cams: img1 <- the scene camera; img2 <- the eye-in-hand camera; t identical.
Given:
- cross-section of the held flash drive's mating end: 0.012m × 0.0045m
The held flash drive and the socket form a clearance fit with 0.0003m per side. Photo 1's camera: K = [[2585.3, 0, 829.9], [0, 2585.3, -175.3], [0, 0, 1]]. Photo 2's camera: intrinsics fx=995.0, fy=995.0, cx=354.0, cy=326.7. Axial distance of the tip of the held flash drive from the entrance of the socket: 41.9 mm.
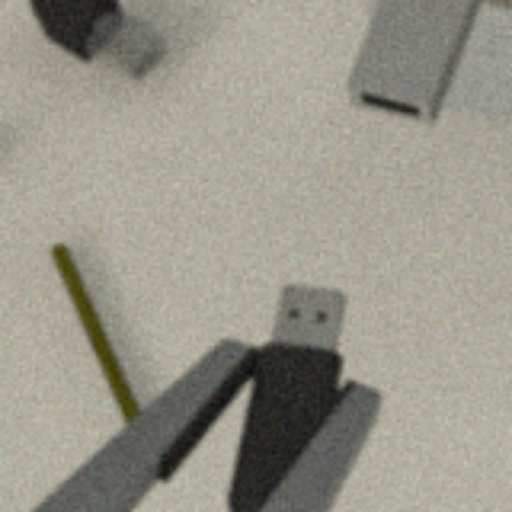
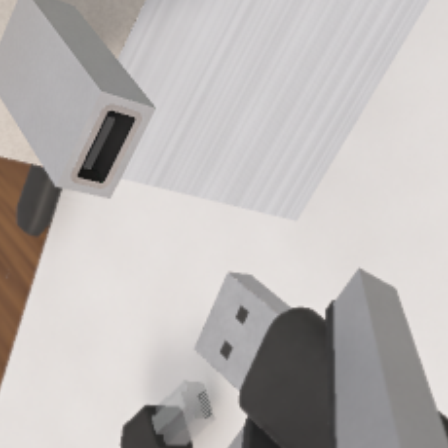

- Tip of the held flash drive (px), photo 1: (315, 291)
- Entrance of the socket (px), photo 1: (390, 104)
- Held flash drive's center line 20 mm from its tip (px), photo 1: (294, 392)
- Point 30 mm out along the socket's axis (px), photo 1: (337, 236)
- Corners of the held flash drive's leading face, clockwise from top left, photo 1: (282, 283), (344, 290), (347, 298), (286, 291)
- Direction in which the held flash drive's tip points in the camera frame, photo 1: [0.10, -0.87, 0.49]
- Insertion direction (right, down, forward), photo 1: [0.25, -0.79, 0.56]
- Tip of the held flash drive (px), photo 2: (221, 311)
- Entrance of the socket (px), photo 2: (106, 147)
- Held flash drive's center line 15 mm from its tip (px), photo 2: (290, 371)
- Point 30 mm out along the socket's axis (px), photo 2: (184, 258)
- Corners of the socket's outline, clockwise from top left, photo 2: (108, 109), (136, 117), (103, 183), (75, 177)
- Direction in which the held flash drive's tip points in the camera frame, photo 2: [-0.65, -0.51, 0.56]
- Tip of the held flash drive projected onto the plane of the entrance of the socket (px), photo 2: (106, 147)
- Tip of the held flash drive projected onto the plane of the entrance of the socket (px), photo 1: (390, 104)
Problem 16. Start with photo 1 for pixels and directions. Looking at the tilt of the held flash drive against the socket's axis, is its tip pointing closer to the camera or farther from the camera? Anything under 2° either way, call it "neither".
Closer
